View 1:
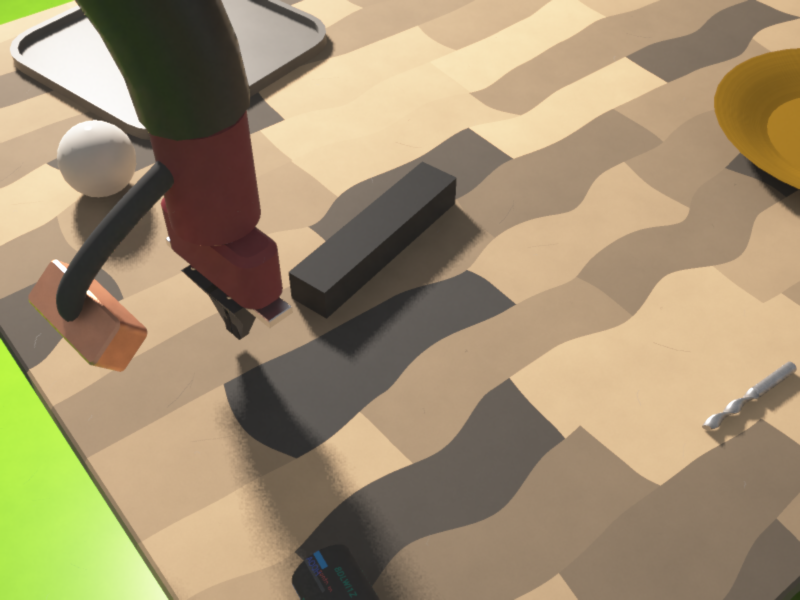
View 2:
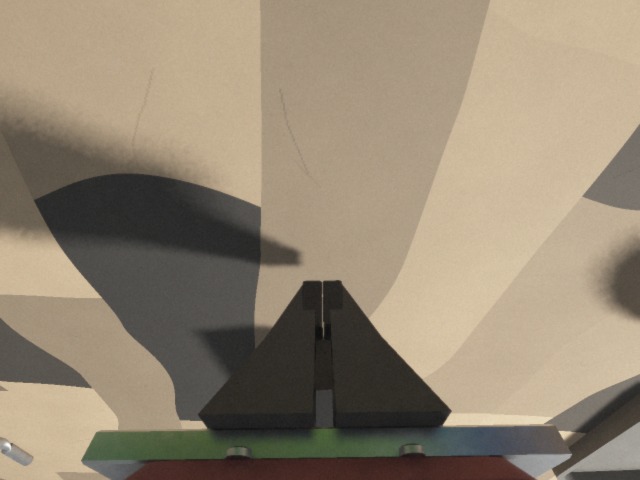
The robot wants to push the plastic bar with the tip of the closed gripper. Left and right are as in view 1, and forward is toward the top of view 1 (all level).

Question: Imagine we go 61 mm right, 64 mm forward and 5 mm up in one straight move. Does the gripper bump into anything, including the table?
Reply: Yes
